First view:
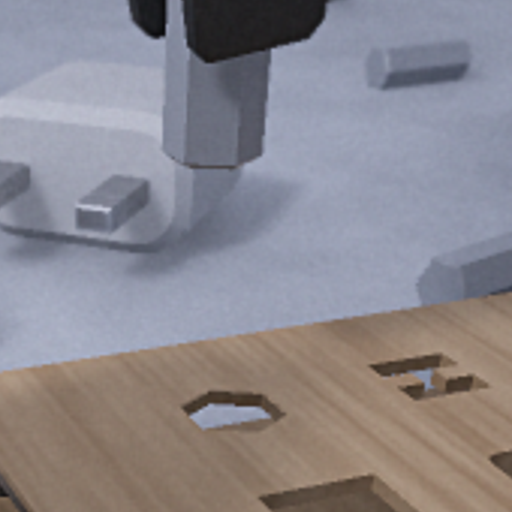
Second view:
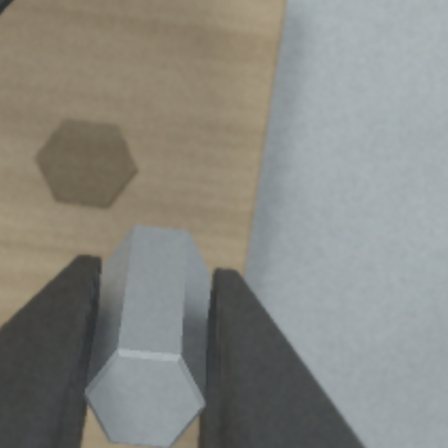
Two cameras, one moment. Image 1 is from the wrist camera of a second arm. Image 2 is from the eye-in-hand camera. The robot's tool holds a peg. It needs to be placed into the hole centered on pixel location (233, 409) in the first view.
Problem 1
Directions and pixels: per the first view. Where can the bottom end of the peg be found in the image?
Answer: (211,157)

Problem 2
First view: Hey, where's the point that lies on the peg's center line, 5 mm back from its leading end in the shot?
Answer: (214,105)

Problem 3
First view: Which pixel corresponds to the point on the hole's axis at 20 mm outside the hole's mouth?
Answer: (248,225)

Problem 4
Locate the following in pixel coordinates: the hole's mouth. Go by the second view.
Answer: (86,165)

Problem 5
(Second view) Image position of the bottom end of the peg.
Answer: (157,267)

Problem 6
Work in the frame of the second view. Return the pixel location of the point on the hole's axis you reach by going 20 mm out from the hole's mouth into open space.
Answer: (69,239)

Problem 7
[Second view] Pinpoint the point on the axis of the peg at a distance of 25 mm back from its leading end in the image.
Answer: (144,396)

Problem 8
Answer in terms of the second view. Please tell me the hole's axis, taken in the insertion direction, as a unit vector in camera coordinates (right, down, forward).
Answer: [0.03, -0.39, 0.92]

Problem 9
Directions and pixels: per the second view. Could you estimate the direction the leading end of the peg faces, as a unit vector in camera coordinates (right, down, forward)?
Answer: [0.03, -0.39, 0.92]

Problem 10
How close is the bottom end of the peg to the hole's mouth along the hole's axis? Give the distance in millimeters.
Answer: 24 mm

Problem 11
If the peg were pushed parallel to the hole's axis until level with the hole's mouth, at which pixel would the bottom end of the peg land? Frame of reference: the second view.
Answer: (166,174)

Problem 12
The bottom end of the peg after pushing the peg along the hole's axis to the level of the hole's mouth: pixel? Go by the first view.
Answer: (198,378)

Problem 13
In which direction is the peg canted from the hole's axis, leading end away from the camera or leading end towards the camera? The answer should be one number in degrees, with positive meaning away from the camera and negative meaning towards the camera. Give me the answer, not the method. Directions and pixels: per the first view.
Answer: 0.0

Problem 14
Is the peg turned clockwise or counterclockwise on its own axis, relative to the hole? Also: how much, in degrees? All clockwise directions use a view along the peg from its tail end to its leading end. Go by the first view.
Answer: Counterclockwise, 1.7°

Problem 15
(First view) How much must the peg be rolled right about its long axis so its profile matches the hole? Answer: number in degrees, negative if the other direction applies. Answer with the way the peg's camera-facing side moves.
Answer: -1.7

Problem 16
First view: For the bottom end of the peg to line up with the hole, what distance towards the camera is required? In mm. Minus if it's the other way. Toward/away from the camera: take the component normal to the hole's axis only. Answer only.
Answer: 8

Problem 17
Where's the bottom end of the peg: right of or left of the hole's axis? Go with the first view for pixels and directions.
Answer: Left

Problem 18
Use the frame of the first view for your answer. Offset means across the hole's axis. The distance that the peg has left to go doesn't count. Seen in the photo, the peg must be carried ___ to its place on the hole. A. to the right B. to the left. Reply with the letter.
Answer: A

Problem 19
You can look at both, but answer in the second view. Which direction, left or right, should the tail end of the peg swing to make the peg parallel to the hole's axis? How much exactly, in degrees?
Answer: 0.0°
